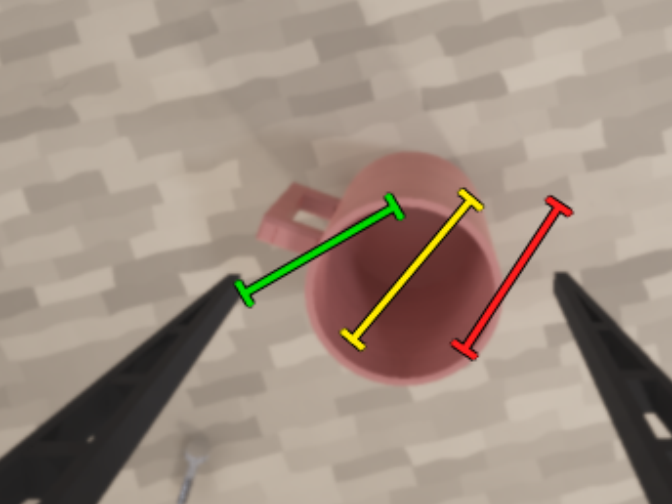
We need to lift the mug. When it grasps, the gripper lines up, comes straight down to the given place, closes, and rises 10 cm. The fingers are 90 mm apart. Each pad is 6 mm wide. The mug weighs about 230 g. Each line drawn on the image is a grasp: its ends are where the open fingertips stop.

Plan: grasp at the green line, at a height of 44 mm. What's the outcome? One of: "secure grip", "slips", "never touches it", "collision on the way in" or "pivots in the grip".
secure grip
